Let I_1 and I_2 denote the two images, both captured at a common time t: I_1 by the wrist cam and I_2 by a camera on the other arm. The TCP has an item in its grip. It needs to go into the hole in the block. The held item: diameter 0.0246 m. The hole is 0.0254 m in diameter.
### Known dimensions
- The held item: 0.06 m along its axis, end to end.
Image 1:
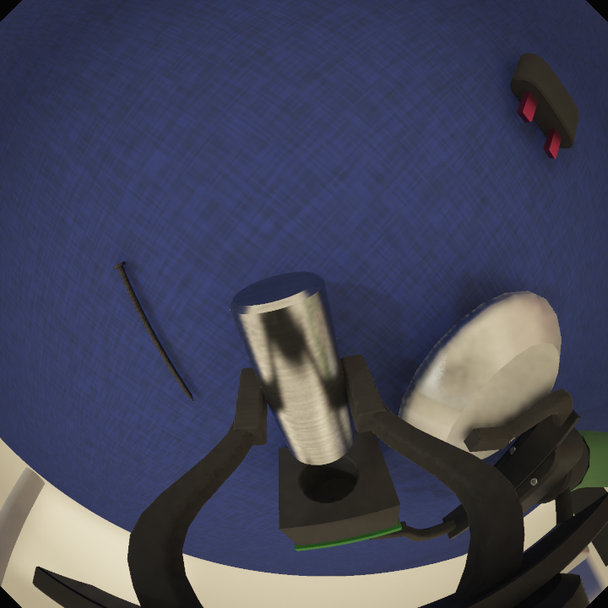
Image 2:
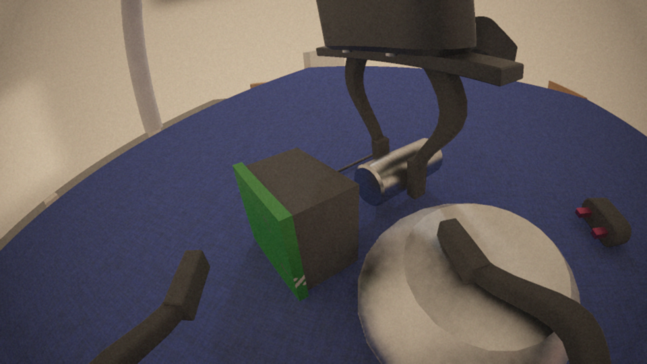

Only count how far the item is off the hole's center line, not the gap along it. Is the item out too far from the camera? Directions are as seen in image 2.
No
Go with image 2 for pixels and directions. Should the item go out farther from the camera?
Yes
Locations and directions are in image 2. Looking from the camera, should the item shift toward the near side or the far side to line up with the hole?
Far side
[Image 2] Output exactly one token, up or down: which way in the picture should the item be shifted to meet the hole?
up
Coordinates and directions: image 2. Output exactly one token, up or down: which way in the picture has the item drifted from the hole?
down
